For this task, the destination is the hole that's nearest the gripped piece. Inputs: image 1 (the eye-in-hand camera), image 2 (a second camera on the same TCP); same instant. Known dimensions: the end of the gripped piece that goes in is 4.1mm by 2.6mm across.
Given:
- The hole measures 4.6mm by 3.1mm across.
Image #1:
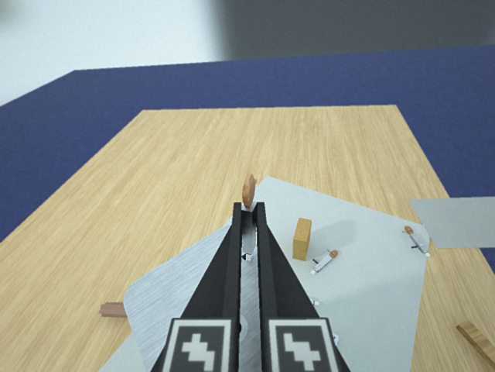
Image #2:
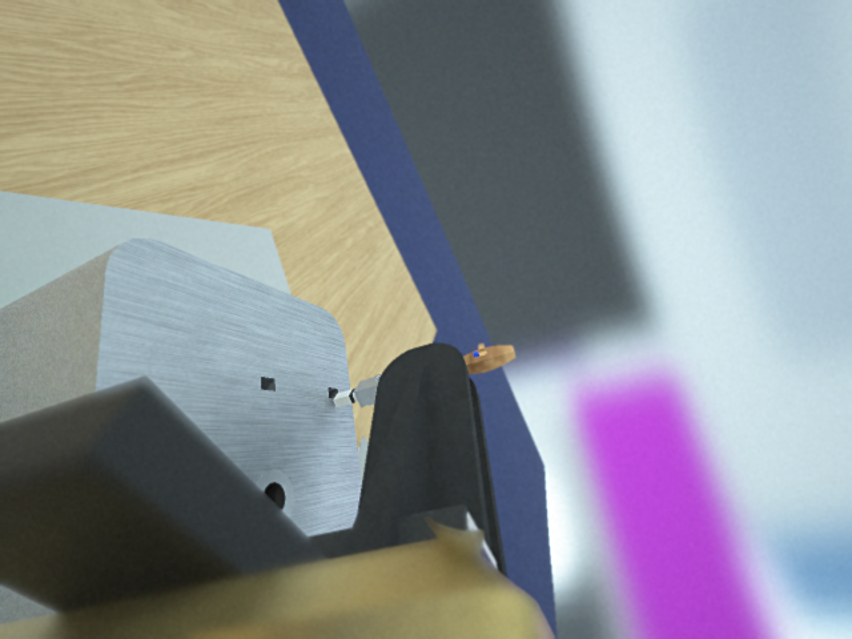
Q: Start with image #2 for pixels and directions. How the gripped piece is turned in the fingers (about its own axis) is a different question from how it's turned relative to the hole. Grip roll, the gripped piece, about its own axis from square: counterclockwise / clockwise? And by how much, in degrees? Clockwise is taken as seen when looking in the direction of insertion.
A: Can't tell exactly from this view: somewhere between 27° clockwise and 6° counterclockwise. I'd look again from closer, or from another side.
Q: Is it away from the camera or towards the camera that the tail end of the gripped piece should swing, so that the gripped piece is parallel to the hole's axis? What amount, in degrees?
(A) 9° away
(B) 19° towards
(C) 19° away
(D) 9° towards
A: D
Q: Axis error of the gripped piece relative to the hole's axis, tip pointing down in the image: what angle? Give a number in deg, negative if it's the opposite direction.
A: 0
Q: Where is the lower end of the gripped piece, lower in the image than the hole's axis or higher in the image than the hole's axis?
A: lower
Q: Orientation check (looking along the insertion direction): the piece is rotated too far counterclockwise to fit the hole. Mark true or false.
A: True
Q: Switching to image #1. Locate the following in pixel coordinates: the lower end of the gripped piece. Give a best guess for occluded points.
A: [249, 257]
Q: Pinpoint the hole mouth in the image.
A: [246, 256]
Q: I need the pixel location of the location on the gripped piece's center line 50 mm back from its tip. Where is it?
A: [248, 180]
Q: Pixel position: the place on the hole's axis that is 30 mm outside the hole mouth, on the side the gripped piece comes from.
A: [239, 220]
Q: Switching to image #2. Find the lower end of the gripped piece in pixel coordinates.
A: [336, 400]
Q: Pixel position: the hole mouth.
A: [333, 393]
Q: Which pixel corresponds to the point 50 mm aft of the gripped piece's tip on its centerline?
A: [504, 353]
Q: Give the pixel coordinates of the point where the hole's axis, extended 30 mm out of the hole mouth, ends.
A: [425, 367]
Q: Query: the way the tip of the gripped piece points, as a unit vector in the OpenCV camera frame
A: [-0.94, 0.29, 0.20]
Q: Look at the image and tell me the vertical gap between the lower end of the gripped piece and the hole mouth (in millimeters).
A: 0 mm
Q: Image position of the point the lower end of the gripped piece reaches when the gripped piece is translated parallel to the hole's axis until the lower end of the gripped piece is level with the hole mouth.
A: [335, 400]
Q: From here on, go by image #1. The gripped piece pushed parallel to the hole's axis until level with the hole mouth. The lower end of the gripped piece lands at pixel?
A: [249, 258]
